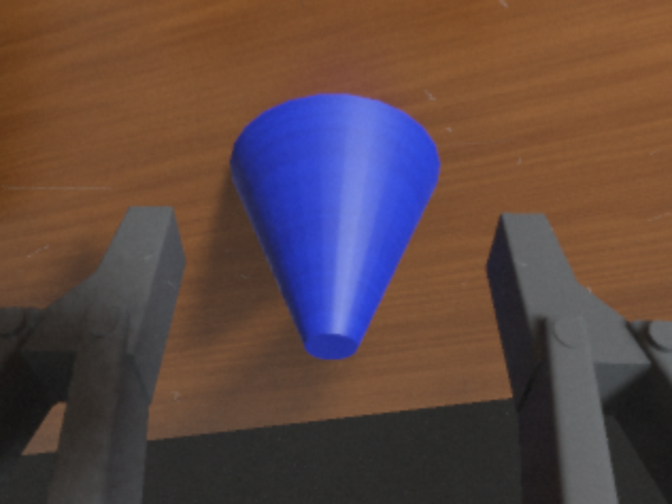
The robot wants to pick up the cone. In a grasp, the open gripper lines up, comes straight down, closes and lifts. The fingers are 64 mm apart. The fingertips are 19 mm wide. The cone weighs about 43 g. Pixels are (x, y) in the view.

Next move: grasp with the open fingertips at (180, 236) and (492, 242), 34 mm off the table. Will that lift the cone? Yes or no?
No
